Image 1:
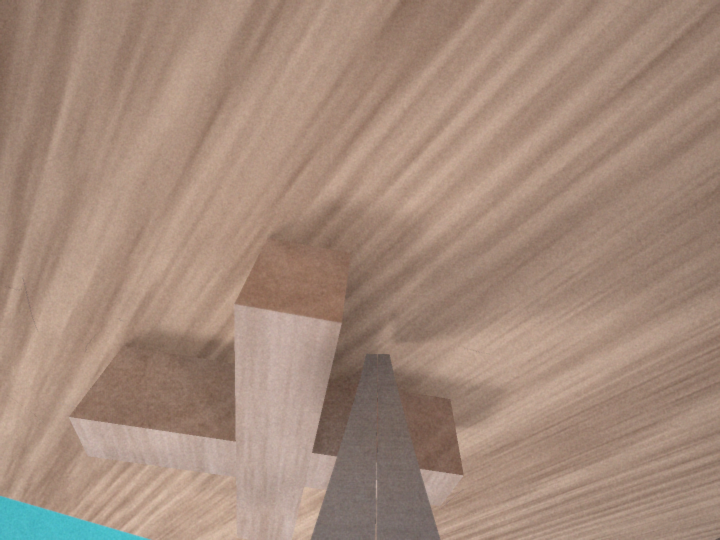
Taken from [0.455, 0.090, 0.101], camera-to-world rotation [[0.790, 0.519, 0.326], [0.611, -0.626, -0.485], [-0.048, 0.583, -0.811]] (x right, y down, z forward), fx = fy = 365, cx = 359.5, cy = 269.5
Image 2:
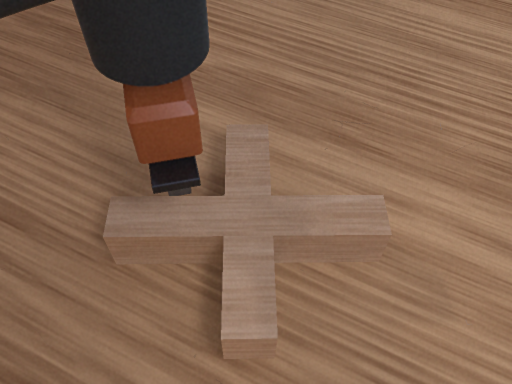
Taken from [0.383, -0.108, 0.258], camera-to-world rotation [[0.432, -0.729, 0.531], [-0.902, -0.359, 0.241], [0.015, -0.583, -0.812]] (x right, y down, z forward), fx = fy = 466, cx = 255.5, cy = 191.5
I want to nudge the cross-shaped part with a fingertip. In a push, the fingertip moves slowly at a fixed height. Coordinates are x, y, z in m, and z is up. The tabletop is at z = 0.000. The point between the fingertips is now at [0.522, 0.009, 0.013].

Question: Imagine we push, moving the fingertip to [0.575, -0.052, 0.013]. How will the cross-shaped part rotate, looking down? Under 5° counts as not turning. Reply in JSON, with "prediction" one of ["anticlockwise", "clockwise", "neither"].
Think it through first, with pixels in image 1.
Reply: The push goes from [377, 365] to [384, 473].
In image 1, it goes mostly down.
The center of mass is at [281, 425]. Projected to the push's height, it's at [283, 418].
The push's line passes right of the center of mass.
Pushing down, right of the center of mass, turns it clockwise.
Answer: {"prediction": "clockwise"}
